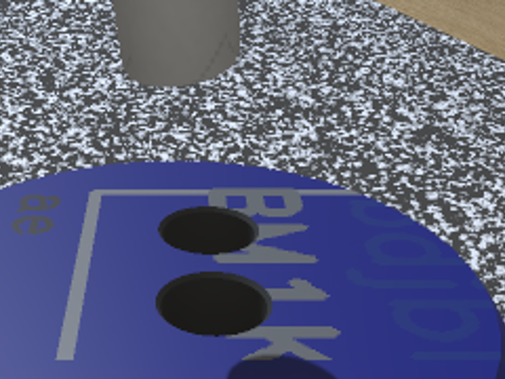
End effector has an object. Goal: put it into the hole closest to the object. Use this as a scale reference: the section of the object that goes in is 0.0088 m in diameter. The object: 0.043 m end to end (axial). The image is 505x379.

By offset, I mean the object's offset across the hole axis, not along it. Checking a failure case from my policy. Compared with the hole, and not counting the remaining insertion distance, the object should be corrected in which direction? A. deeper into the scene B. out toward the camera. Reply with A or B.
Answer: B

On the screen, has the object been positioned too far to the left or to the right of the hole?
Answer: It has been positioned too far to the left.

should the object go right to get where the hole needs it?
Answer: yes

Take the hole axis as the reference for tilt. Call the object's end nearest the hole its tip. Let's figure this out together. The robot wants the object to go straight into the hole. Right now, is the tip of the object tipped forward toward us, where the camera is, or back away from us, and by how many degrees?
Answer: Back away from us, 5 degrees.

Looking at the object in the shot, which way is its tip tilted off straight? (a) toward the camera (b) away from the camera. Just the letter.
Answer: b

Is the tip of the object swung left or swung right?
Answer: It's swung right.

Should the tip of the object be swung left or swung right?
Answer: It should be swung left.

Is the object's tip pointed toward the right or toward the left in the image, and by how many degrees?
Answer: Toward the right, 6°
